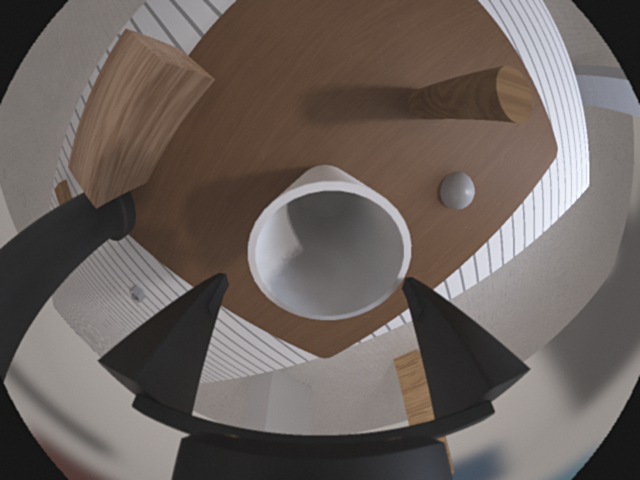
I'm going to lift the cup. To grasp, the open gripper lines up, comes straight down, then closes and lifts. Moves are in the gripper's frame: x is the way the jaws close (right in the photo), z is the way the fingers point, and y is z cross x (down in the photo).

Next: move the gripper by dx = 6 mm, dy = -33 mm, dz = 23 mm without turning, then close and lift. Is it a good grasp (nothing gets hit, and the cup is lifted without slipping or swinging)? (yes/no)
yes

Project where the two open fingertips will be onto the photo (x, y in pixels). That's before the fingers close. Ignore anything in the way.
(243, 201) and (412, 206)

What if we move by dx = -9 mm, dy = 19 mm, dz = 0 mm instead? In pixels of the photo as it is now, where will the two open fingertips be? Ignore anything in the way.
(220, 303) and (378, 308)

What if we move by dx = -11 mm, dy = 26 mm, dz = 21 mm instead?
(231, 289) and (367, 293)

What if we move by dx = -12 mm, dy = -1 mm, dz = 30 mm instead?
(227, 246) and (369, 249)

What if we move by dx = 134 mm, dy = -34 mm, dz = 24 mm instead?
(466, 209) and (538, 220)

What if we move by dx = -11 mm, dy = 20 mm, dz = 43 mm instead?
(238, 262) and (362, 266)

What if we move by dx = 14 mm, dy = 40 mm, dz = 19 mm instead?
(269, 308) and (398, 308)

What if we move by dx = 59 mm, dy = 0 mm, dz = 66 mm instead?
(336, 226) and (440, 230)

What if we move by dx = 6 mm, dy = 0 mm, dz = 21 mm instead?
(249, 257) and (402, 260)
